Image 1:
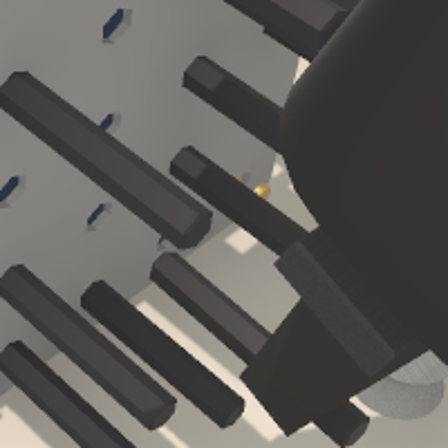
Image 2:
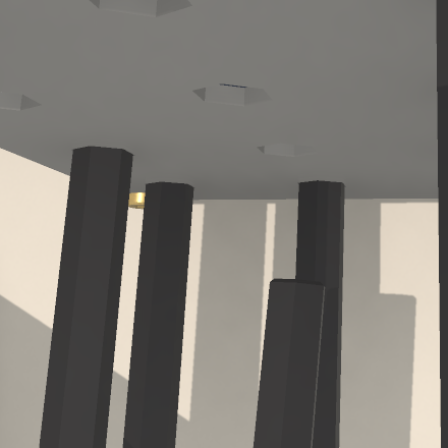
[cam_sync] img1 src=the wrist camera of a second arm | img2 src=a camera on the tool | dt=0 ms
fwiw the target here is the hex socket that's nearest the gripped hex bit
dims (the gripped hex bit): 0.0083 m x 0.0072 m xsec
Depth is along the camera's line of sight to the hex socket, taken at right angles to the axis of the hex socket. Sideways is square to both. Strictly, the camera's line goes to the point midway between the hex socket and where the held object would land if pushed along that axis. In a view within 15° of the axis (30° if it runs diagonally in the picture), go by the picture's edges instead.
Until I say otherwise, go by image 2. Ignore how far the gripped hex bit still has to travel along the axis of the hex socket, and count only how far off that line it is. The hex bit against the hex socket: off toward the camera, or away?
away
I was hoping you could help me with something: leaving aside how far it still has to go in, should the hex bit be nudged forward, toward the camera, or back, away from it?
forward
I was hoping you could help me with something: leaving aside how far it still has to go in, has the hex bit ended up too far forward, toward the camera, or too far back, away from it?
back
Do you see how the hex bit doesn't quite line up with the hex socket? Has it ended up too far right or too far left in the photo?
It's ended up too far right.
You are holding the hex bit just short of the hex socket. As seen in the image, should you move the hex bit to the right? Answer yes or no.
No
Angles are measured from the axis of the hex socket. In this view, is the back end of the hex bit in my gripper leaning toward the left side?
Yes
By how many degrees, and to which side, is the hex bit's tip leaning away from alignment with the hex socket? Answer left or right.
3.2 degrees, right
